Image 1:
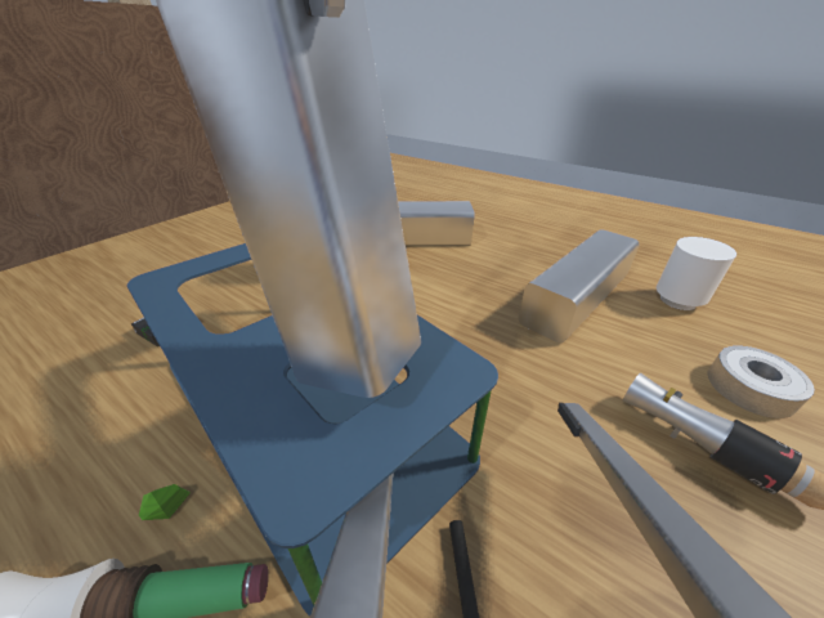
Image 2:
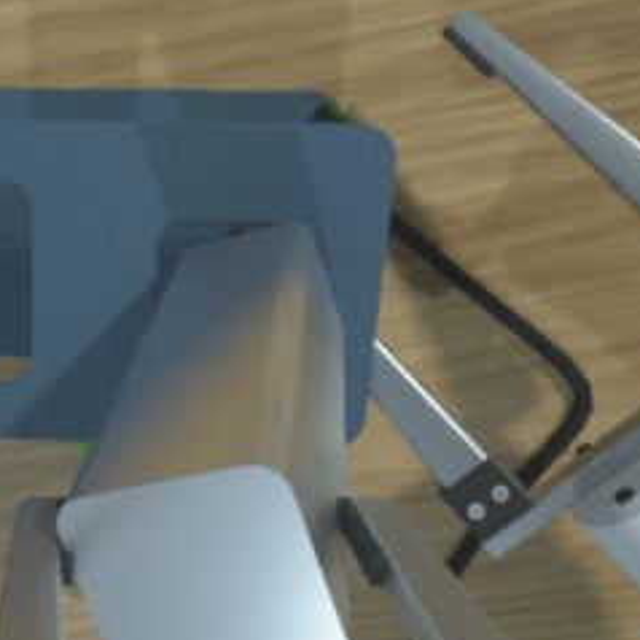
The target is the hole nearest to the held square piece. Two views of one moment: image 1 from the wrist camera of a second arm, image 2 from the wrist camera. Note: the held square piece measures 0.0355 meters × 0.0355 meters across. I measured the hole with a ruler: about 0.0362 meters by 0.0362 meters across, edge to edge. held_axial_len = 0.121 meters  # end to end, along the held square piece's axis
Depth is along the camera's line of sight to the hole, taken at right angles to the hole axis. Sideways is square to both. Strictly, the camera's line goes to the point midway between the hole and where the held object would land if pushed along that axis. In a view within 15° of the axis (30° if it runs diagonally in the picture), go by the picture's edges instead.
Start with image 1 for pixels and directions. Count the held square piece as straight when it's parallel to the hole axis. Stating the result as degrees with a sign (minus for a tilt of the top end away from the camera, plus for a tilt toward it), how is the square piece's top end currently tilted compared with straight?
-11.0°

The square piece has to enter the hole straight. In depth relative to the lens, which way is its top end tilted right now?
Away from the lens
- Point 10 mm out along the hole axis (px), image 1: (344, 351)
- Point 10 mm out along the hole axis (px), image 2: (226, 301)
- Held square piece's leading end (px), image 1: (360, 358)

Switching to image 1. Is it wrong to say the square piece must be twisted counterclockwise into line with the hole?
Yes

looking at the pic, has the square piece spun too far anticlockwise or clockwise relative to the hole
anticlockwise

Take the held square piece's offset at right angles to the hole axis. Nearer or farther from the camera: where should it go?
farther

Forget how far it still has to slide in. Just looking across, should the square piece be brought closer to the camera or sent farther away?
farther away

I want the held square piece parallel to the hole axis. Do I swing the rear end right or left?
Right

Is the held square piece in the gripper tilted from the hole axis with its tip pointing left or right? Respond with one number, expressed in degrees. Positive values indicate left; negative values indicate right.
-7.1

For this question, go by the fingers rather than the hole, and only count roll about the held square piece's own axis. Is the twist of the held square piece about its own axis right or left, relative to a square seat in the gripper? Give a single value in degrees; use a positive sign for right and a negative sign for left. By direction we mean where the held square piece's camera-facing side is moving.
22.0
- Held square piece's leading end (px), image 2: (259, 297)
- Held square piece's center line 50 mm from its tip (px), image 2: (242, 379)
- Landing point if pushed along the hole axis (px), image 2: (252, 283)
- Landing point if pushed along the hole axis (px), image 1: (363, 380)
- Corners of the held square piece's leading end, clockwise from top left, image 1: (289, 381), (348, 328), (426, 337), (377, 400)
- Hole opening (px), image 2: (222, 288)

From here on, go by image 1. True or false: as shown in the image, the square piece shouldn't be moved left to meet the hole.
False

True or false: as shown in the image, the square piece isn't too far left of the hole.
True
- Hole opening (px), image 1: (346, 370)
